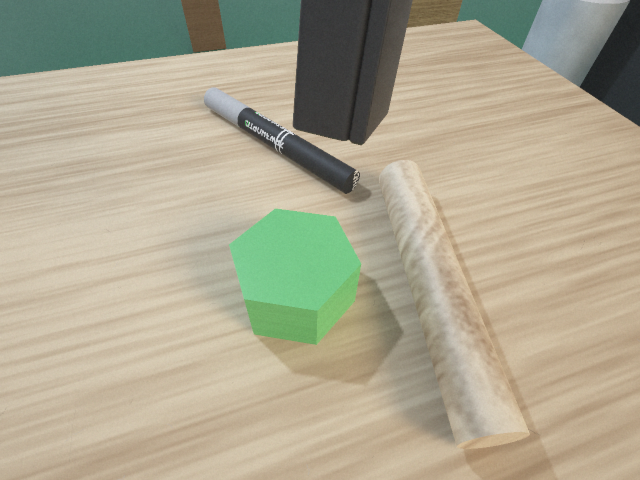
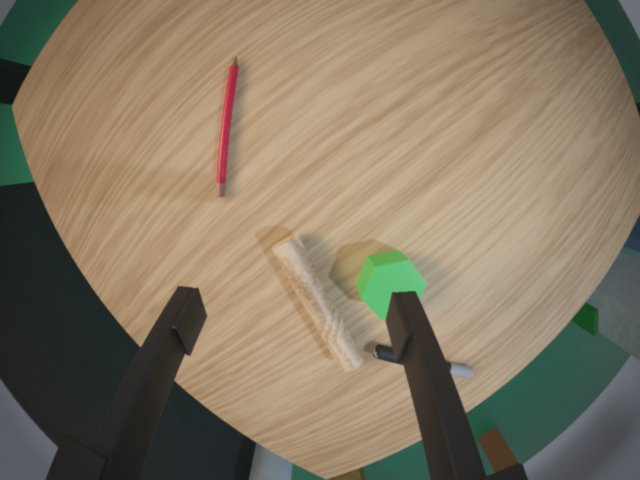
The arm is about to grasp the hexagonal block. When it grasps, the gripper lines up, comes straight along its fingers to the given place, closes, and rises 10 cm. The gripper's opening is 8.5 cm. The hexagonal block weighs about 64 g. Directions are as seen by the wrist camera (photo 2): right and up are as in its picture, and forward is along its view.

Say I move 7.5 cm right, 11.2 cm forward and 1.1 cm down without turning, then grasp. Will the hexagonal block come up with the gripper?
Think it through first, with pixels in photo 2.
Open fingertips: (344, 285) and (434, 283)
Their height above the table: 1.8 cm
Way in: clear.
The fingers overlap it by 1.7 cm from their tips.
Width at the pads: 5.7 cm
Once gripped, the pads press on it head-on.
Weight: about 64 g
Center of mass: (390, 284)
The pads can hold that.
Answer: Yes.
